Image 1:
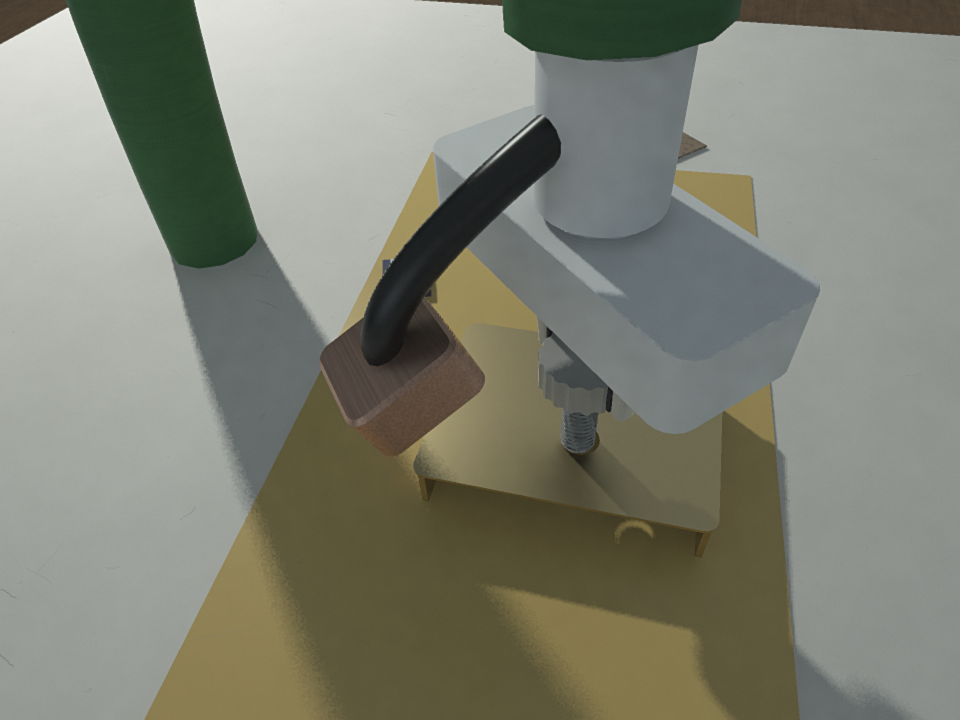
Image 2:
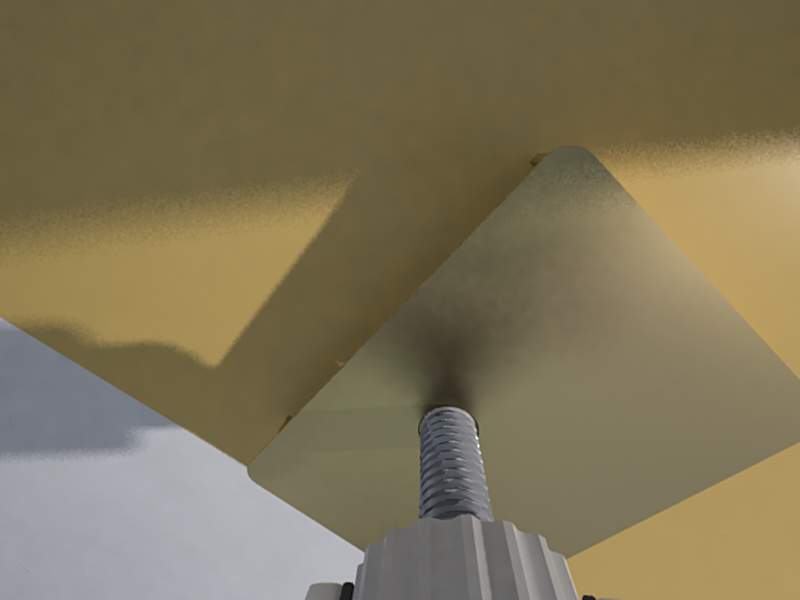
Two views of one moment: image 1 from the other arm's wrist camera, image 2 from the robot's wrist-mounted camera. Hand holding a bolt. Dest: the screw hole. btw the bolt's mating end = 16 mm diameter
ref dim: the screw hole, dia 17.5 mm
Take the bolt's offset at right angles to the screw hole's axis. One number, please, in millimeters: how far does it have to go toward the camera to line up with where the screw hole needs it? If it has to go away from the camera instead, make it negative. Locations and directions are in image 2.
-2 mm
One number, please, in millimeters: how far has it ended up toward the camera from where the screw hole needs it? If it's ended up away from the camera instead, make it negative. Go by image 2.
+2 mm
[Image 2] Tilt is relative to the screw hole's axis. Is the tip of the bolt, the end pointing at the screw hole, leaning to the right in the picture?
No
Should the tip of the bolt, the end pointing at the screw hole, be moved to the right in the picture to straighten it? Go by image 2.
Yes
